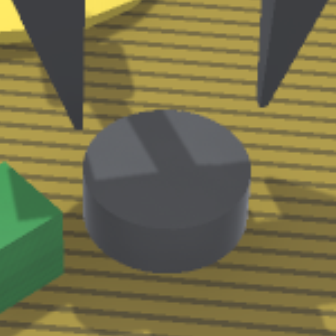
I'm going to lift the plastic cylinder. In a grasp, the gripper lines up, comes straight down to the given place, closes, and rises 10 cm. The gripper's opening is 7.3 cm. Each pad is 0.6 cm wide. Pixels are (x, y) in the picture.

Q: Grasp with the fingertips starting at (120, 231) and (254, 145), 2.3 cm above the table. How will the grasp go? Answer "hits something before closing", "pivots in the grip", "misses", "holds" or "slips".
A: holds
